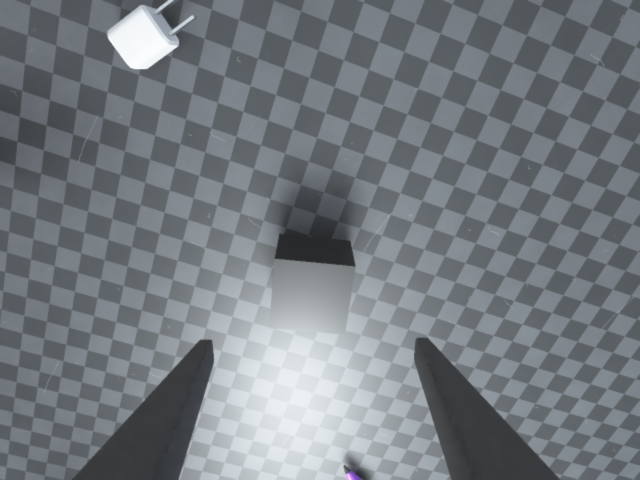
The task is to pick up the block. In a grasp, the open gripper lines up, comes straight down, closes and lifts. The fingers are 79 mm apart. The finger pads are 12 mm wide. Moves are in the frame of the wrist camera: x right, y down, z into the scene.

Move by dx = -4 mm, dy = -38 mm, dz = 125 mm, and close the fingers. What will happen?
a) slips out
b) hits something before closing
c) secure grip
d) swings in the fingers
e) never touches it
c
